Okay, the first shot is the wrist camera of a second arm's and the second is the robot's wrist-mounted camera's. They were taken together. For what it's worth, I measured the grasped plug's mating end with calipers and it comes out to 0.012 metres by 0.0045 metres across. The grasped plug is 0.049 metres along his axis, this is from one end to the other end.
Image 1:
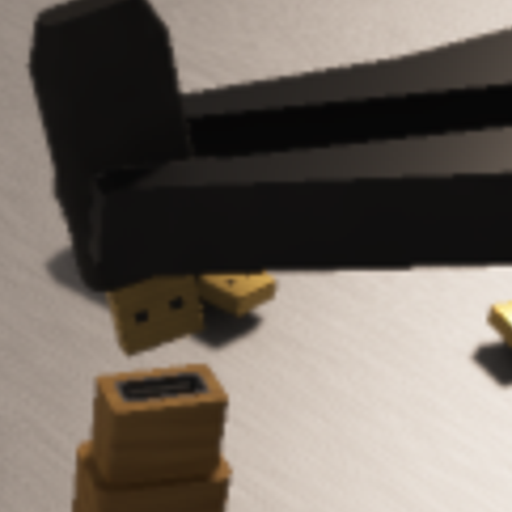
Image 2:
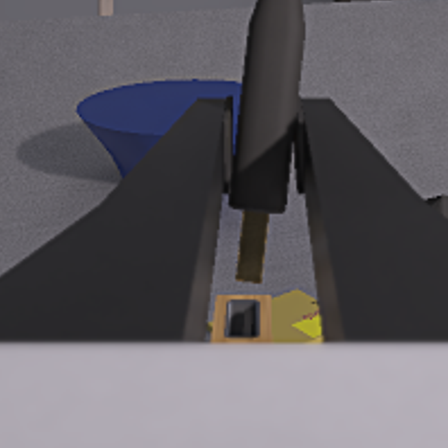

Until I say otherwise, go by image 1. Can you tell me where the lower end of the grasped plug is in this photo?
(161, 338)

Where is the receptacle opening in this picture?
(162, 387)

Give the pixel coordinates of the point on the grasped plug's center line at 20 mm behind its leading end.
(133, 212)

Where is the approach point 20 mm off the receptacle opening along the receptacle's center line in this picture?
(175, 265)

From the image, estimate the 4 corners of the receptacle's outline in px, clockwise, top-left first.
(117, 383), (196, 373), (207, 391), (127, 401)

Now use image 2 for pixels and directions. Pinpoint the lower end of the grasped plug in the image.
(248, 275)

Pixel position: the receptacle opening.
(242, 318)

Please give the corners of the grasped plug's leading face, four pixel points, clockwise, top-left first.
(236, 268), (261, 270), (261, 284), (235, 281)

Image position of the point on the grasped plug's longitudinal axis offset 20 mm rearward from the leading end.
(261, 160)

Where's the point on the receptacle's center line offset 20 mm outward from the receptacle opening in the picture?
(242, 210)

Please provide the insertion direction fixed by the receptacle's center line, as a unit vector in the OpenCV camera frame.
[0.00, 0.98, 0.18]

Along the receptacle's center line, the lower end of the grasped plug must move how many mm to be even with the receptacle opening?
7.7 mm

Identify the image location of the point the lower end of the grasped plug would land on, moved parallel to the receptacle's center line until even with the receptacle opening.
(248, 317)

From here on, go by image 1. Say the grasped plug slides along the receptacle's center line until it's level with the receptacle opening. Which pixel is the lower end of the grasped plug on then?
(156, 383)

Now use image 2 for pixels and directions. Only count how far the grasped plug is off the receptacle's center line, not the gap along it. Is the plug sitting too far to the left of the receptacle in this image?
No

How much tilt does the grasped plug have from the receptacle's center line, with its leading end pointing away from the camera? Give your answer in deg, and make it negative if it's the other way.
-15

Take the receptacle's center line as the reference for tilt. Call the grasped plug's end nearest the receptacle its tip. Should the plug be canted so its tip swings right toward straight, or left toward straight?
Right

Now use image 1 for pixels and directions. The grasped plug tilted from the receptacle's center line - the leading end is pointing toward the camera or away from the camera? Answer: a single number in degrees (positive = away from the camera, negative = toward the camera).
0

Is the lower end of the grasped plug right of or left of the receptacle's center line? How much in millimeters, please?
0.8 mm left
